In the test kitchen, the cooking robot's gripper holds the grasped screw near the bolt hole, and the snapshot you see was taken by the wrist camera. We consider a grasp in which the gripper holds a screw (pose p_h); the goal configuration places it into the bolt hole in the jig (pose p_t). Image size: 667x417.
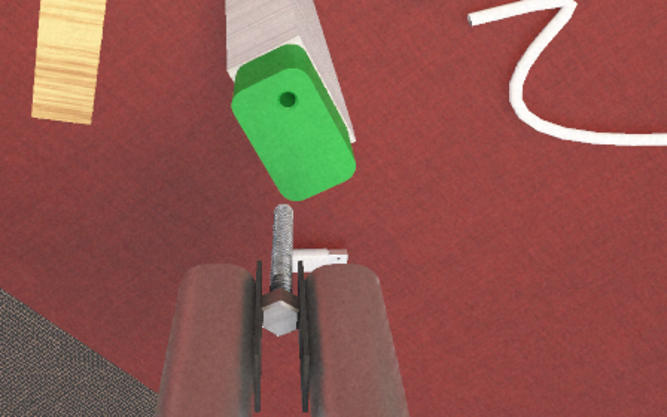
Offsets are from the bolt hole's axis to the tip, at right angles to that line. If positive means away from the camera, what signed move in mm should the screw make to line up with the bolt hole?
+4.6 mm

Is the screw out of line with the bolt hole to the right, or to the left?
left

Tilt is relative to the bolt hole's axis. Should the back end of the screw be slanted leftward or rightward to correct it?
It should be slanted rightward.

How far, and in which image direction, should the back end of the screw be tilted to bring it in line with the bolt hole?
2° to the right

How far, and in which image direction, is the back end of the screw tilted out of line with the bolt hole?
2° to the left
